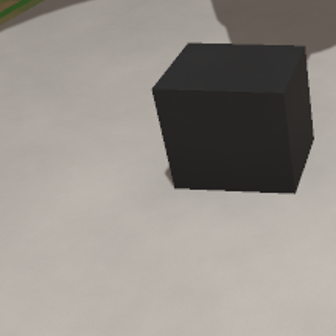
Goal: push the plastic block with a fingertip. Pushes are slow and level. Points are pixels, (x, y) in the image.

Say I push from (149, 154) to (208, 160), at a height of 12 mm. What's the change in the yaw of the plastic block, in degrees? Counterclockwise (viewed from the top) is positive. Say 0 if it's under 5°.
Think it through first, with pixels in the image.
In the image, it goes mostly right.
The center of mass is at (240, 116). Projected to the push's height, it's at (245, 146).
The push's line passes below the center of mass.
Pushing right, below the center of mass, turns it counterclockwise.
Answer: 17
